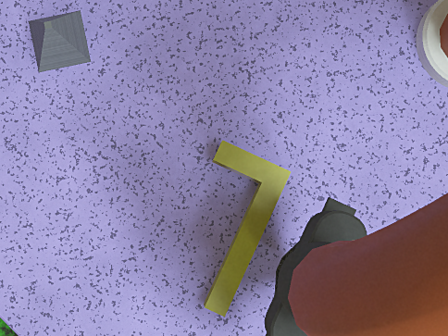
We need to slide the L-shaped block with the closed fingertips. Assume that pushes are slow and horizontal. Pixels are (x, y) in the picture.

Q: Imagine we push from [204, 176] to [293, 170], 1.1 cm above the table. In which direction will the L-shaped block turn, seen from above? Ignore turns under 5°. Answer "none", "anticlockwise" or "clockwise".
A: clockwise
